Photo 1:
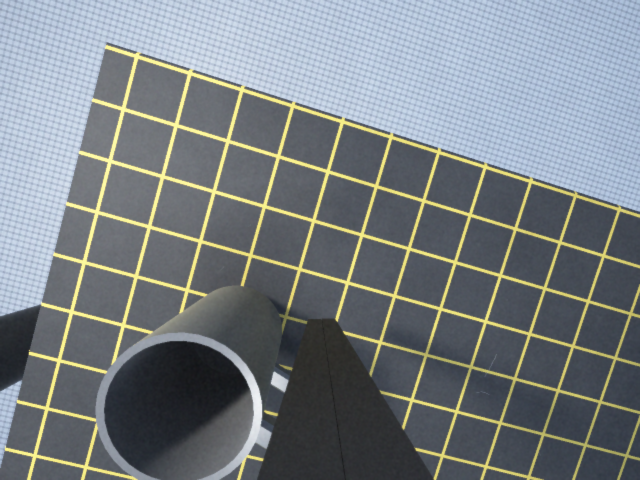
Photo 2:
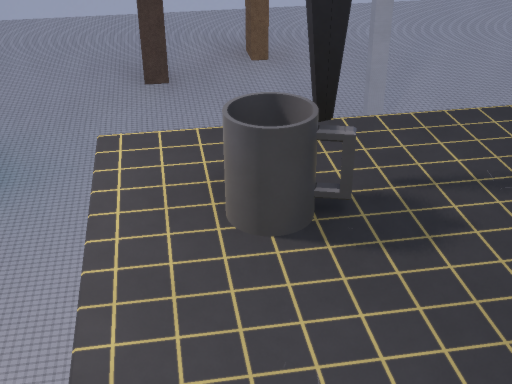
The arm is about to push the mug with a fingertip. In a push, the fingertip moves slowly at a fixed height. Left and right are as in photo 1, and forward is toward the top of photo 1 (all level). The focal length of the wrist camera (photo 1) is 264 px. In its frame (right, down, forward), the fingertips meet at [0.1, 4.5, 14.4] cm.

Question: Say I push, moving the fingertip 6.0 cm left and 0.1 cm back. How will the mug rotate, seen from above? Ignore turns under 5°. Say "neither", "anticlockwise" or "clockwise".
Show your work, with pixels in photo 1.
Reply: The push goes from [321, 323] to [209, 326].
In photo 1, it goes mostly left.
The center of mass is at [227, 361]. Projected to the push's height, it's at [217, 378].
The push's line passes above the center of mass.
Pushing left, above the center of mass, turns it counterclockwise.
Answer: anticlockwise

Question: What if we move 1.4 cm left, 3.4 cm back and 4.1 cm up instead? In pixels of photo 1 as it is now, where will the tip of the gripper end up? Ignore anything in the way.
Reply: [289, 448]
